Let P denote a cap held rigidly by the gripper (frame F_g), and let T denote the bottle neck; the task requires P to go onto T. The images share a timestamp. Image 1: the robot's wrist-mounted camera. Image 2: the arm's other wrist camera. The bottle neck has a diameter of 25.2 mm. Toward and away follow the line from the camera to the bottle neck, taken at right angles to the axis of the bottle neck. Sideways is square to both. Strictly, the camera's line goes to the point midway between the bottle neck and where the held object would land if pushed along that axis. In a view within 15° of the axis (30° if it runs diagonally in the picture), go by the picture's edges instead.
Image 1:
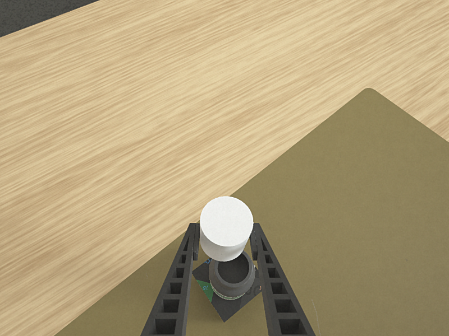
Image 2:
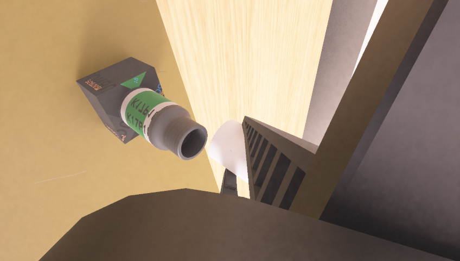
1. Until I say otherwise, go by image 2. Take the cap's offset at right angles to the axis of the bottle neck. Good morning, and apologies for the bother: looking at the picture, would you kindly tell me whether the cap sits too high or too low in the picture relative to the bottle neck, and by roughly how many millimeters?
Too high, by 13 mm

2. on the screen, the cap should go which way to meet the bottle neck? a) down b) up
a

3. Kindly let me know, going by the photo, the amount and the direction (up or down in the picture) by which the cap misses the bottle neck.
Up, 13 mm

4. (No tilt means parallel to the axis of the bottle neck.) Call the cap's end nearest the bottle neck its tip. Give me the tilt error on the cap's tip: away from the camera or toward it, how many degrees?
Toward the camera, 7°

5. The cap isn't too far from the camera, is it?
Yes, it is.

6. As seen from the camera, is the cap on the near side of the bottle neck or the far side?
far

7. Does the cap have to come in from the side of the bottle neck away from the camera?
Yes
